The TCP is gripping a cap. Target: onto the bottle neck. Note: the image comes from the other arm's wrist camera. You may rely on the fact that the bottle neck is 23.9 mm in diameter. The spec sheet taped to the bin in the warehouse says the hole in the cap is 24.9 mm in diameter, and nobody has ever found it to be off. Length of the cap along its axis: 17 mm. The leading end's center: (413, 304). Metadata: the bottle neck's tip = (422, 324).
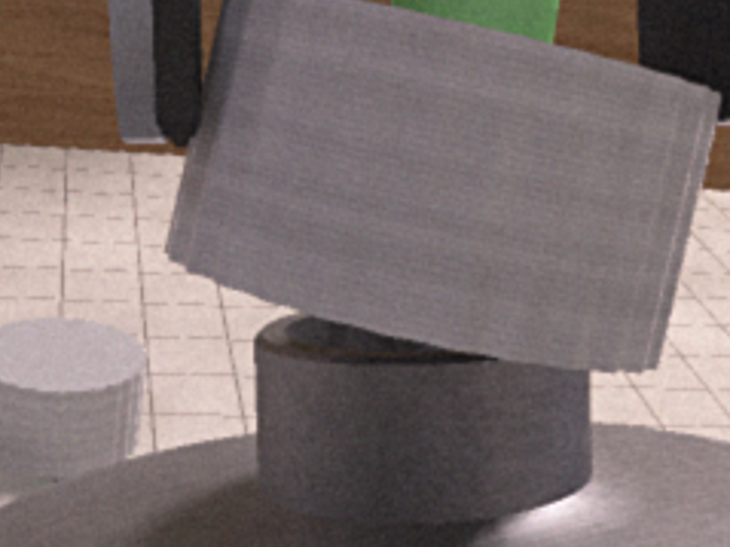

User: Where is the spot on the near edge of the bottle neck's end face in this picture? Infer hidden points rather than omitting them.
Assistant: (423, 356)
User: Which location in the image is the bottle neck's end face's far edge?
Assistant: (421, 298)
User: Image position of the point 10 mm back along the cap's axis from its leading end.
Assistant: (450, 145)
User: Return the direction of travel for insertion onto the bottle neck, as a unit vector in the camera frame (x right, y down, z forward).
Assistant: [0.02, 1.00, 0.05]
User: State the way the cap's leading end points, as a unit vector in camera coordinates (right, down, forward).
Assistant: [-0.23, 0.97, 0.00]
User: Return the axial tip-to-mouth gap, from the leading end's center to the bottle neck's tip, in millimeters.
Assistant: 4
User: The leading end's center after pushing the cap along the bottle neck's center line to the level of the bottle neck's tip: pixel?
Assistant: (415, 369)
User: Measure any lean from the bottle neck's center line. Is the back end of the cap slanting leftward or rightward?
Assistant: It slants rightward.
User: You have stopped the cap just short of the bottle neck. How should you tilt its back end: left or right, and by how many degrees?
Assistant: Left, 15°
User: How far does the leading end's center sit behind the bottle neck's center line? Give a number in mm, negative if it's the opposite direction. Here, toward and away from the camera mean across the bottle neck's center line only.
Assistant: -16
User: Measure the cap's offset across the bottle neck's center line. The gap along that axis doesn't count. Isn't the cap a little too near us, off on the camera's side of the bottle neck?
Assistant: Yes
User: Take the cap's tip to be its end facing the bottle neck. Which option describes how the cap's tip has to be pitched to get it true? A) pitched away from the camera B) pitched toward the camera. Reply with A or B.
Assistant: A
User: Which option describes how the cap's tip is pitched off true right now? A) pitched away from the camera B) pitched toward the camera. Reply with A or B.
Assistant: B
